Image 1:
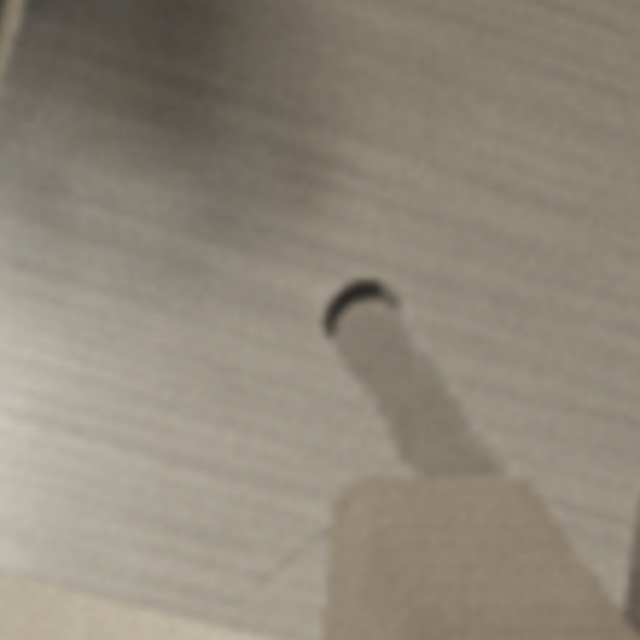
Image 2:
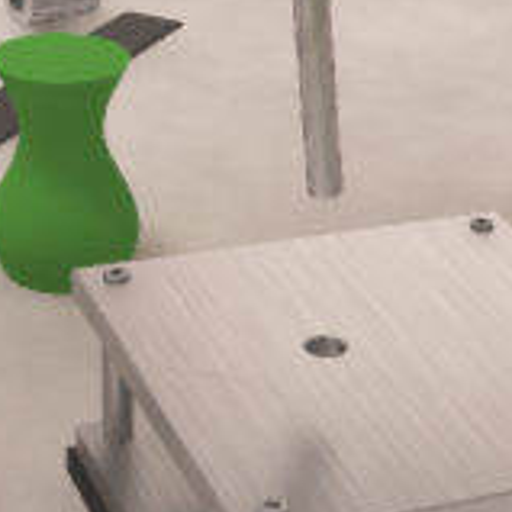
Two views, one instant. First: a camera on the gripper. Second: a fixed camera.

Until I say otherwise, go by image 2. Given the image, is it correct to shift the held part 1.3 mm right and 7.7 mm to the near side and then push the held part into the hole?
No. Tilt the held part's tail end 7° right and 2° to the near side, pivoting on its tip. Then make that move, and slide it straight in.
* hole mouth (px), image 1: (364, 319)
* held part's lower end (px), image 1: (369, 335)
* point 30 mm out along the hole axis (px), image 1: (504, 427)
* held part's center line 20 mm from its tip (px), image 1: (434, 436)
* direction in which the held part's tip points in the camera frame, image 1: [-0.05, -0.41, 0.91]
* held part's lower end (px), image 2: (325, 191)
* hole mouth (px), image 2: (325, 346)
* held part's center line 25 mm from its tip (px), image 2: (312, 20)
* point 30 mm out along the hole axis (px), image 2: (336, 154)
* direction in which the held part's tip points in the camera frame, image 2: [0.06, 0.88, 0.47]
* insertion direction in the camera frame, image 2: [-0.06, 0.86, 0.50]
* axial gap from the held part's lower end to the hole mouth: 20.8 mm
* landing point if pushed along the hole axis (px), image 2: (318, 320)
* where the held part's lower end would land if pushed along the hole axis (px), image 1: (285, 269)
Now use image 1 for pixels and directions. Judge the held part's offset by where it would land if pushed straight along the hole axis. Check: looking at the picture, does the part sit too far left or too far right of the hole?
Too far left
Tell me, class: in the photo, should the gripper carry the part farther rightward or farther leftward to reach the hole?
It should carry it farther rightward.
